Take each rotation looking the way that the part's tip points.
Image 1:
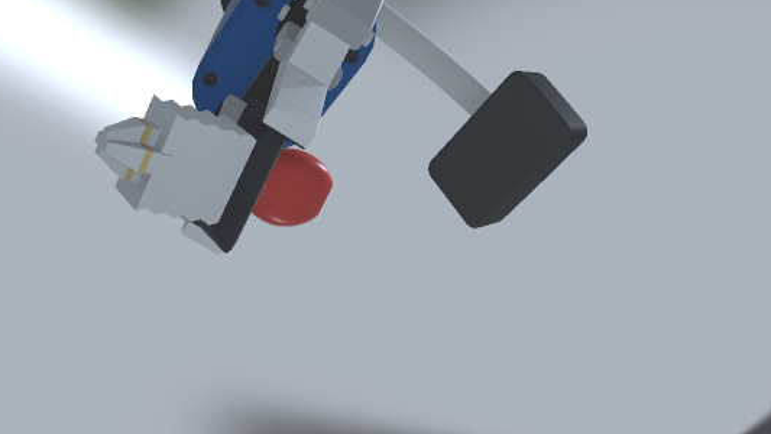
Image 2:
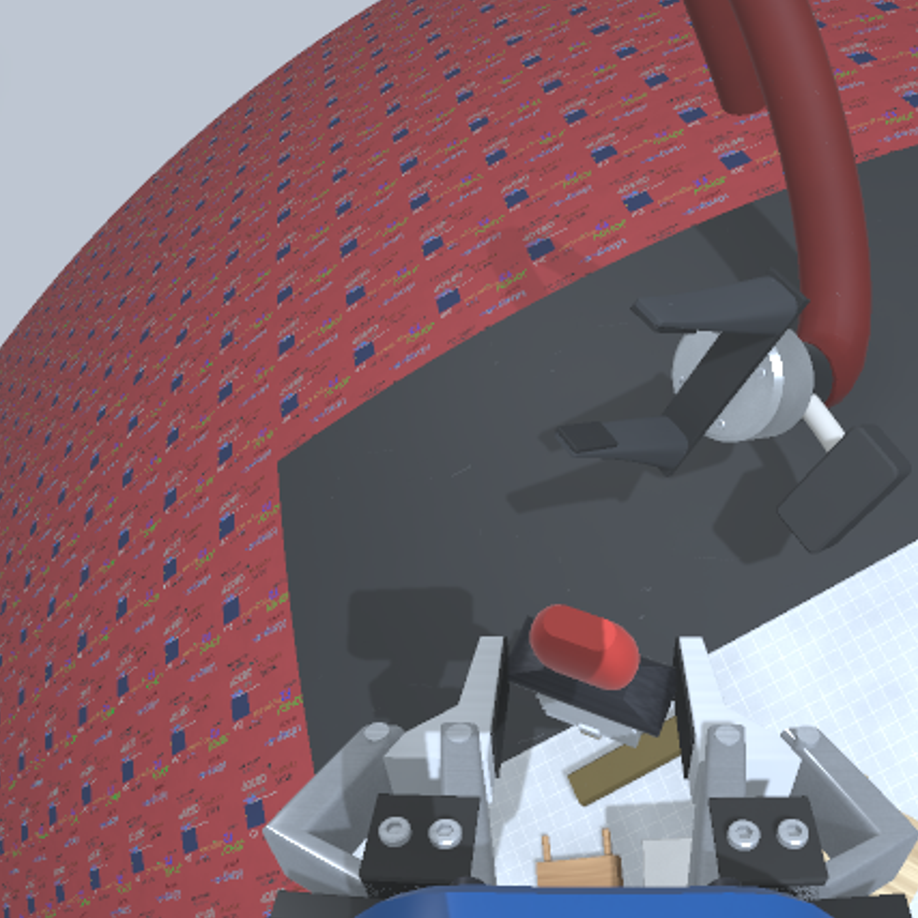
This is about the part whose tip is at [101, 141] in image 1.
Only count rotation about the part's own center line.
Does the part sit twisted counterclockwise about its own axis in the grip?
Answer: no
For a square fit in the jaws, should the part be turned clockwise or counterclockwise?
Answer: counterclockwise
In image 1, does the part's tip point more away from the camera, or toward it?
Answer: toward
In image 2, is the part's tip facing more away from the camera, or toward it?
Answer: away
